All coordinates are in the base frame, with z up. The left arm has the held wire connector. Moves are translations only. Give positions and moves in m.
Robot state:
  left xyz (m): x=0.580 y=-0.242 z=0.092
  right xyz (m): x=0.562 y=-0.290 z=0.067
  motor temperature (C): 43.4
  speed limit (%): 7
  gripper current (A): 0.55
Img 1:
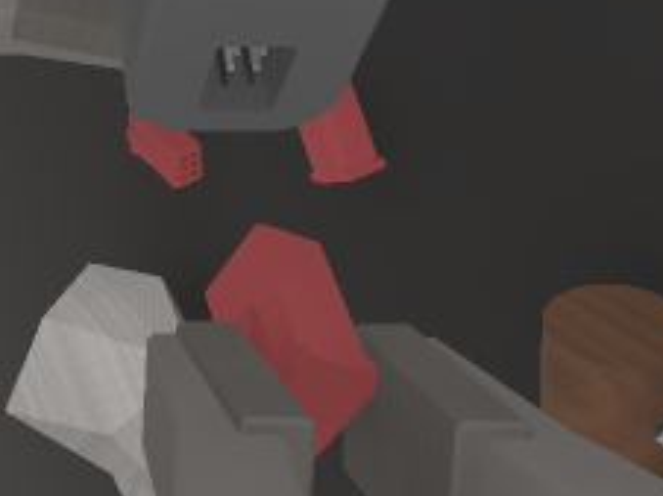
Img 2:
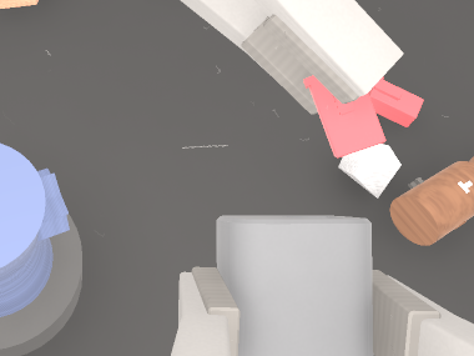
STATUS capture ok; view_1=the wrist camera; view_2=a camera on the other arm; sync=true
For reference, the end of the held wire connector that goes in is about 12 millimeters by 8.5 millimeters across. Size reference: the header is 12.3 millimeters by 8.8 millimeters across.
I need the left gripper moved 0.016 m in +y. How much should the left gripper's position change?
x=0.000 y=0.016 z=0.000
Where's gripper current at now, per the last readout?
0.55 A
